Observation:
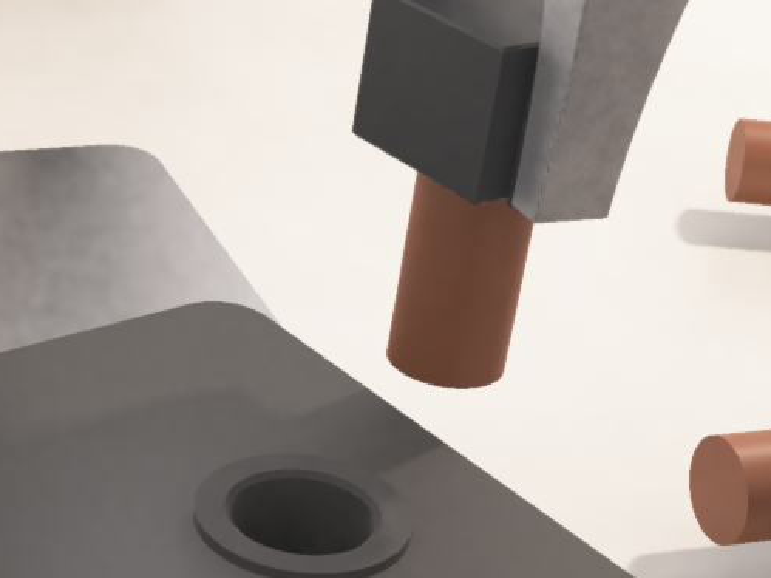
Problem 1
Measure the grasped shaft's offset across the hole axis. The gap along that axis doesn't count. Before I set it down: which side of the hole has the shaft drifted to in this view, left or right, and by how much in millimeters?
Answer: Right, 18 millimeters
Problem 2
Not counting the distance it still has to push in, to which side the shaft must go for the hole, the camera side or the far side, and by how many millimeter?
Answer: To the camera side, 41 mm.
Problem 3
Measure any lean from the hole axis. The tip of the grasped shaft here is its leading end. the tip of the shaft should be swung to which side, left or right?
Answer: right
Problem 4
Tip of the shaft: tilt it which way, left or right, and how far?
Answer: 2° to the right
